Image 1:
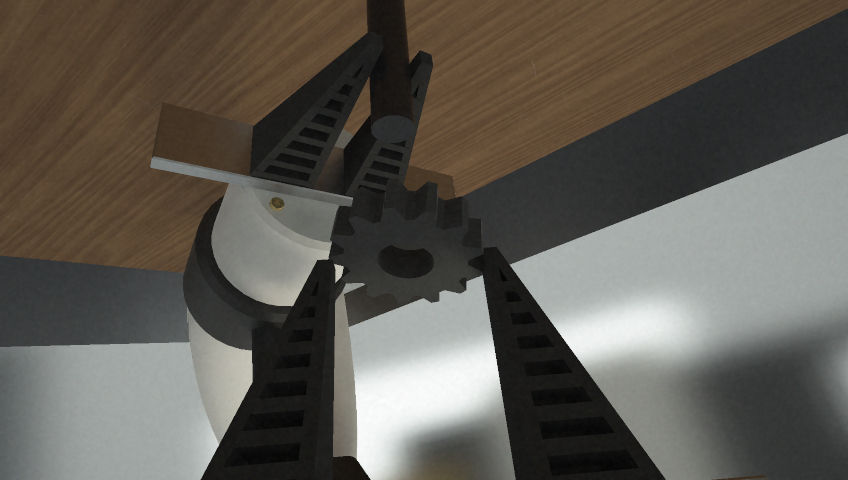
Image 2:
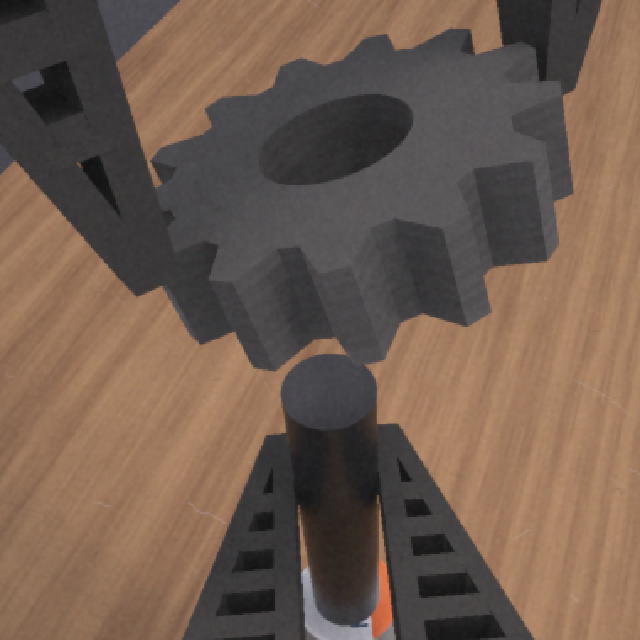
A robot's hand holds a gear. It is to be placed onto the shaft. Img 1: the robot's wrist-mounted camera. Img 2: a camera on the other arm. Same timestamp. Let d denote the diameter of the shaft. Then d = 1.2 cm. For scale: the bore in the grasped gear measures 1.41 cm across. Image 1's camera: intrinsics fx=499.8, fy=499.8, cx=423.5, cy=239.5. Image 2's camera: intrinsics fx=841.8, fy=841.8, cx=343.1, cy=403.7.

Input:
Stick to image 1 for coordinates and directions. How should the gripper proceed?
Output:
Tilt the gear's back end 8 deg to the right and 14 deg away from the viewer, pivoting on its leading end. Shift the gear 0.0023 m to the left and 0.0052 m toward the viewer. Then guide it straight on.
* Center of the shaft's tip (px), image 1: x=393, y=129
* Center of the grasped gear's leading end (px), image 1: x=408, y=232
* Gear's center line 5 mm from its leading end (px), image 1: x=407, y=247
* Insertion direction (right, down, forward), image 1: [-0.08, -0.90, 0.43]
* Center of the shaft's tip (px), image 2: x=328, y=390
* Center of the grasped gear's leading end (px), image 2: x=362, y=226
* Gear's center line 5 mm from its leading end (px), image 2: x=347, y=180
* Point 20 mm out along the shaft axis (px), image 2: x=318, y=274
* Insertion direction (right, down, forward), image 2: [0.04, 0.60, 0.80]
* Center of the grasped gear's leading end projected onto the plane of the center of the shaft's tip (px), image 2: x=367, y=409
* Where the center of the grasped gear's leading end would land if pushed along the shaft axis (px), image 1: x=402, y=140
